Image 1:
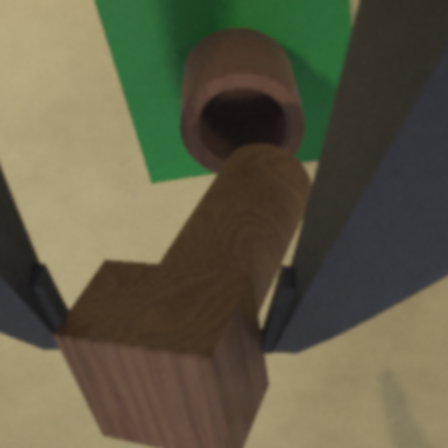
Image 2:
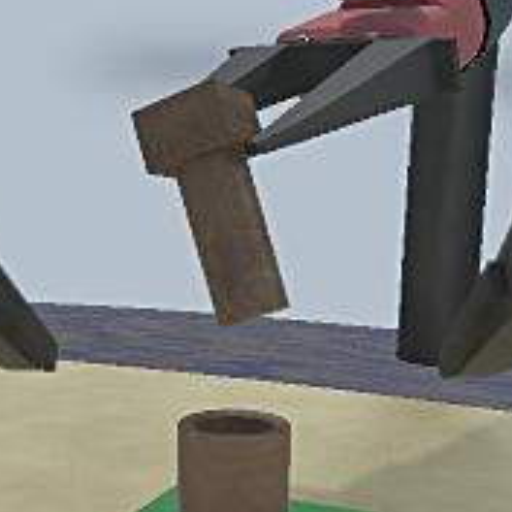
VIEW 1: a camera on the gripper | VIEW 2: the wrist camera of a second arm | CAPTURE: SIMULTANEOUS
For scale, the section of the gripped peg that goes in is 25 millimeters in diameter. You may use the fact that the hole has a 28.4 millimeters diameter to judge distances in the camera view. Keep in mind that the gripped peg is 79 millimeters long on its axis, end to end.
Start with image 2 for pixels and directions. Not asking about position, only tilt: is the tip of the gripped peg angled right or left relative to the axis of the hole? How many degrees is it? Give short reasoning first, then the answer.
Tip at x=254, y=317
50 mm back along its center line: x=214, y=178
If it were straight, that would be at x=258, y=169
The difference has a component of 44.4 px left
At about 3.01 px/mm, that's 44.4 / 3.01 = 14.8 mm
Its rear end leans asin(14.8 / 50) = 17° that way, so its tip points right
So: right, 17 degrees
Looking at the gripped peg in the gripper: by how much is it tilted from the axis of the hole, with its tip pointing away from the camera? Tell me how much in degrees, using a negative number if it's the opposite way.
-11
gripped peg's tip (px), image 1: x=267, y=183
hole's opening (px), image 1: x=242, y=128
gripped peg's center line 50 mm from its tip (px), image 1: x=200, y=304
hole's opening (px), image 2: x=234, y=423
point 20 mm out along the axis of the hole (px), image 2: x=235, y=366
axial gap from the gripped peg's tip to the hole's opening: 36.9 mm
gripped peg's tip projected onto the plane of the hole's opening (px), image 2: x=252, y=422
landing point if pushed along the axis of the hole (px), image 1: x=259, y=119
